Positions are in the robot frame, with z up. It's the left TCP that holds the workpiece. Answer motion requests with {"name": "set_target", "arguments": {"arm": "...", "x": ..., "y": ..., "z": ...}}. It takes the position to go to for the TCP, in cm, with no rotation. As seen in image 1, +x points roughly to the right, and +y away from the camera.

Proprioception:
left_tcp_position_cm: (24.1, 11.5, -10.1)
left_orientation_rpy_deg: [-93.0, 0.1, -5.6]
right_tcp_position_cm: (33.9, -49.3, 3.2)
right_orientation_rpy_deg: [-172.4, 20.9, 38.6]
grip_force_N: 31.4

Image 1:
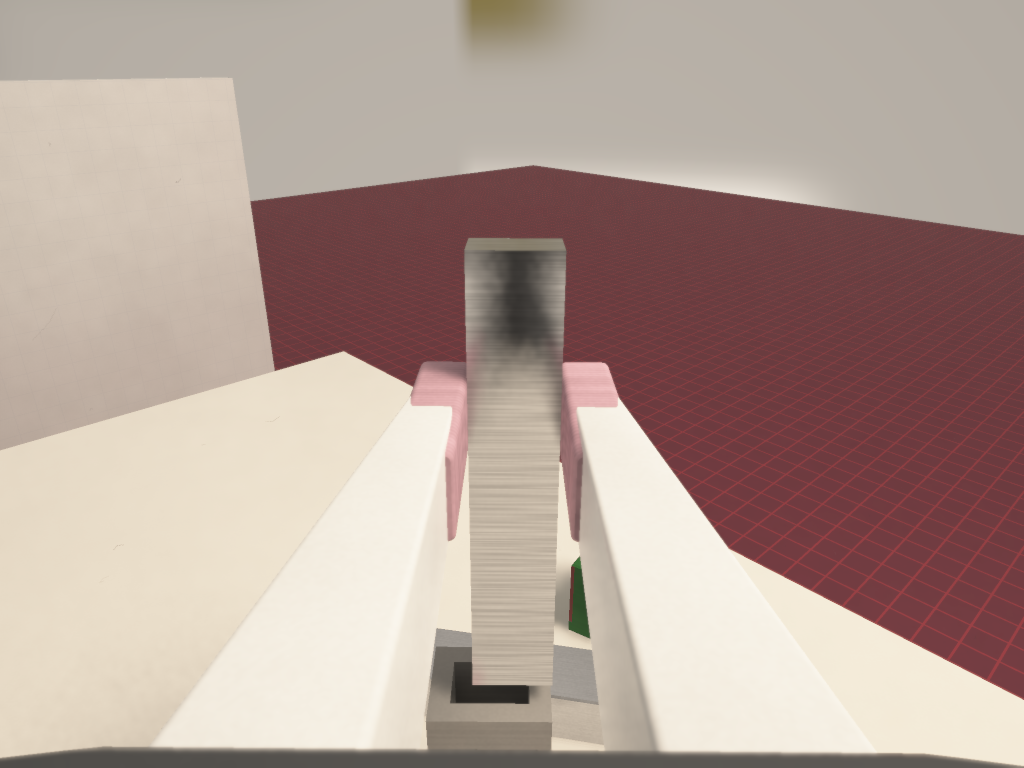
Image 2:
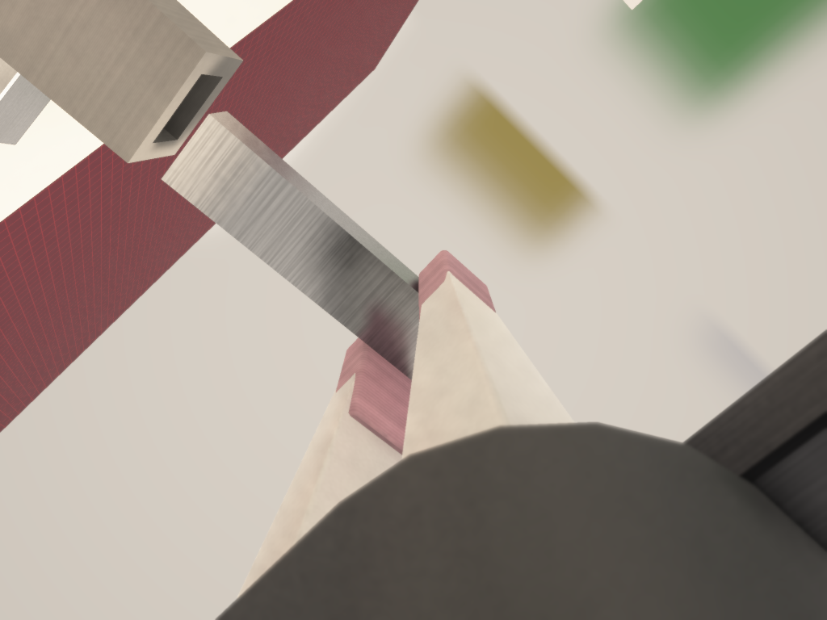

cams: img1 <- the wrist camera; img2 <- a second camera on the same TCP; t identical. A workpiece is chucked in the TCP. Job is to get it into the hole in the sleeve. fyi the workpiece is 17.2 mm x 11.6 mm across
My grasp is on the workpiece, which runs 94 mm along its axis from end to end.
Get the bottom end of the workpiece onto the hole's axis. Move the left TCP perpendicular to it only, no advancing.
{"name": "set_target", "arguments": {"arm": "left", "x": 23.6, "y": 11.5, "z": -10.1}}
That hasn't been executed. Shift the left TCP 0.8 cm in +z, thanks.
{"name": "set_target", "arguments": {"arm": "left", "x": 24.1, "y": 11.5, "z": -9.3}}
